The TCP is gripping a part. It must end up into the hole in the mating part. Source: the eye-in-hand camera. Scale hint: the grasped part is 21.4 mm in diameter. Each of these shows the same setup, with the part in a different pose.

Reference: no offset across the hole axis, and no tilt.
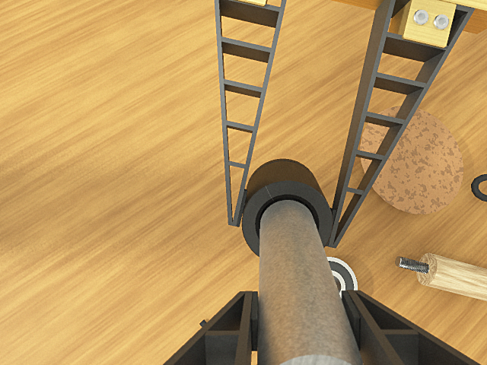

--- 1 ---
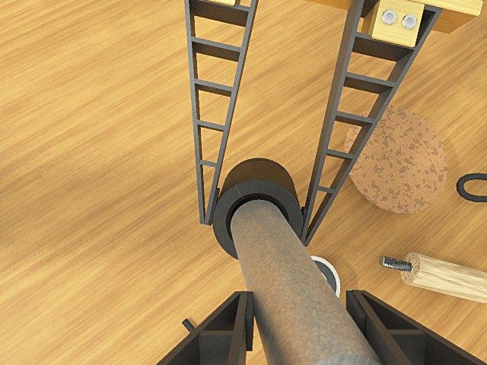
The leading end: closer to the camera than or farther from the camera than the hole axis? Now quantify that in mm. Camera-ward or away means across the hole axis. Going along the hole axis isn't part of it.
Closer, 0.1 mm
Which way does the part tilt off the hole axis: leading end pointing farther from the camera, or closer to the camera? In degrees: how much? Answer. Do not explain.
0 degrees
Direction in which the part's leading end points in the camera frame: [-0.14, -0.28, 0.95]

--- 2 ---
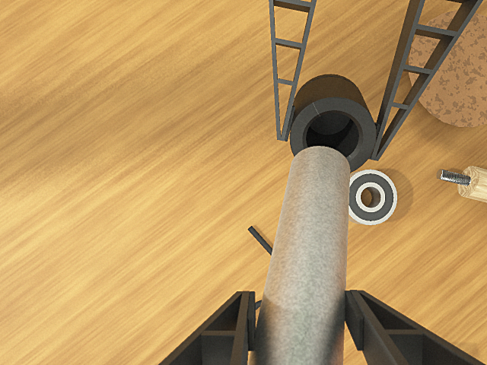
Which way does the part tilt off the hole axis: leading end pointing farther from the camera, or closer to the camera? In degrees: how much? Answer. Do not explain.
Closer, 12 degrees
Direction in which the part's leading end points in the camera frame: [0.21, -0.65, 0.73]

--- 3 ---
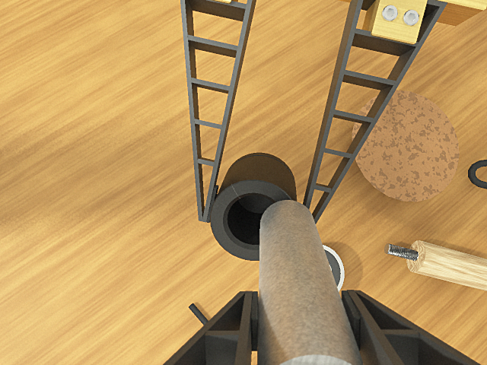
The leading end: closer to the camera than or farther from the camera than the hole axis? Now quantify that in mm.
Closer, 1.1 mm
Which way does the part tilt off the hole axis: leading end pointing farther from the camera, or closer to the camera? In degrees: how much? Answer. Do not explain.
Farther, 4 degrees
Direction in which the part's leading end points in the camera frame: [0.04, -0.28, 0.96]
